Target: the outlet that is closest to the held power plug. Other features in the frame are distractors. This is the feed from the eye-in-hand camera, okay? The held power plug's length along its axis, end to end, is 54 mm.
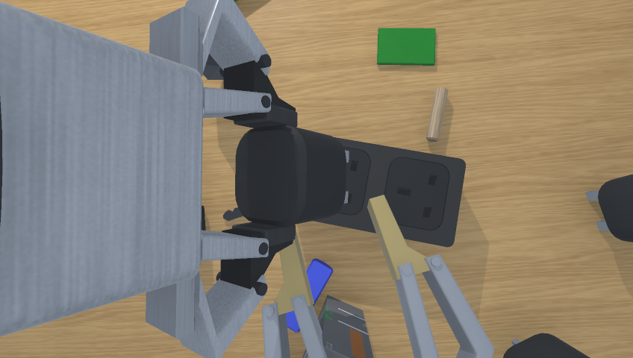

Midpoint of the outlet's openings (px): (337, 179)
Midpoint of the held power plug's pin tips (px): (330, 176)
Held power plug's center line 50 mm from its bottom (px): (271, 175)
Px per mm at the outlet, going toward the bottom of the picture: 1.5
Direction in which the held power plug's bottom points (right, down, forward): [0.55, 0.00, 0.84]
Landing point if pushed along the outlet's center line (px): (332, 181)

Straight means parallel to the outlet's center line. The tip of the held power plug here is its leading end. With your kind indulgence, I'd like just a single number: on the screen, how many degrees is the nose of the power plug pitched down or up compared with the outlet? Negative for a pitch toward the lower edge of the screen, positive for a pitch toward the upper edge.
+3.9°

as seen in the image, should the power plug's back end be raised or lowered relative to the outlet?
it should be raised.

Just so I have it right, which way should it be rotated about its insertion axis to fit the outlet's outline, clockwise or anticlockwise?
Clockwise

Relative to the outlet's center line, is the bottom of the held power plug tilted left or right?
Right

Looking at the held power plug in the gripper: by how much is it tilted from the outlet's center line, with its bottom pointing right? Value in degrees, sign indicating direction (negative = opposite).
+29.1

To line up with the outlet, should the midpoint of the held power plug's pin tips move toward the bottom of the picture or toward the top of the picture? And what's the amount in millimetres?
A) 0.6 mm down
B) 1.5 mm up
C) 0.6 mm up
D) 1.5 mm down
B

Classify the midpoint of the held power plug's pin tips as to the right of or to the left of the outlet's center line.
Left

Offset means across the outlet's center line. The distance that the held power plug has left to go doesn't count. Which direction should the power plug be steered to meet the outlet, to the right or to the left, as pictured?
It should be steered to the right.
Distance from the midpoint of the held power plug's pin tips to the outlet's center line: 4.2 mm
